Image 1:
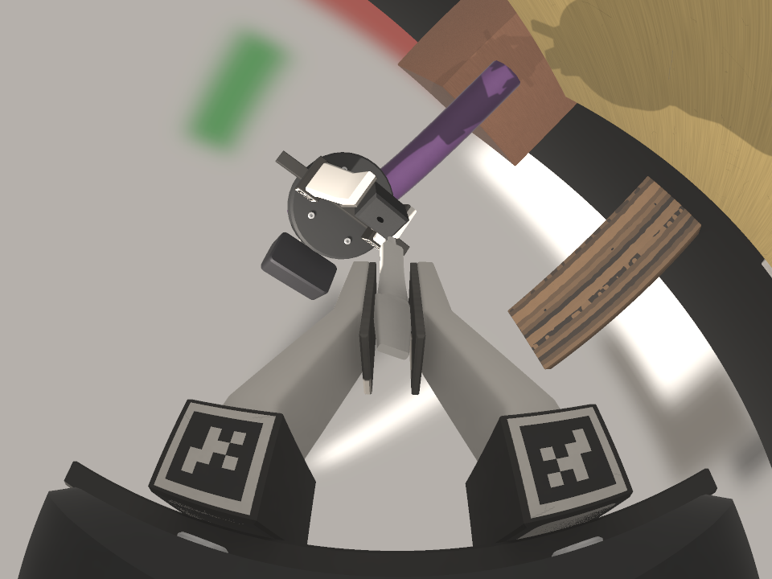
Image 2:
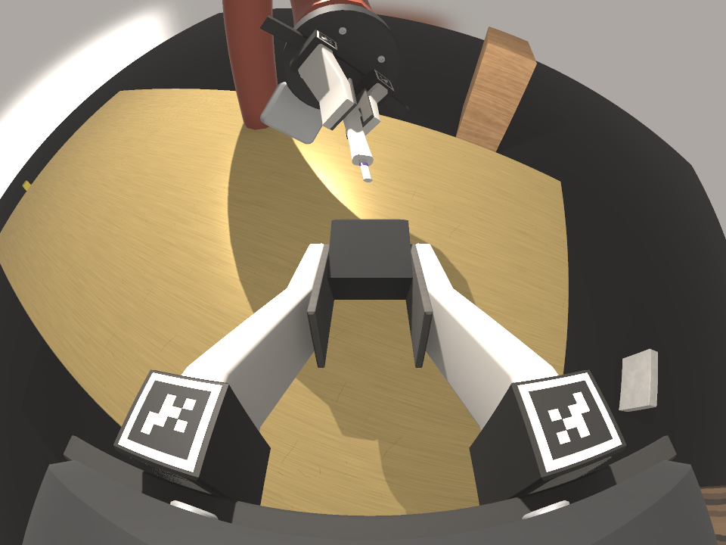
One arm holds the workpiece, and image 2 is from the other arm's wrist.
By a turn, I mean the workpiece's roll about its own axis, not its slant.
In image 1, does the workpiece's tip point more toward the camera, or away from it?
away

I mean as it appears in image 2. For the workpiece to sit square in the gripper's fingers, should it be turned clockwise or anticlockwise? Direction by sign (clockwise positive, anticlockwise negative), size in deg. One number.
24
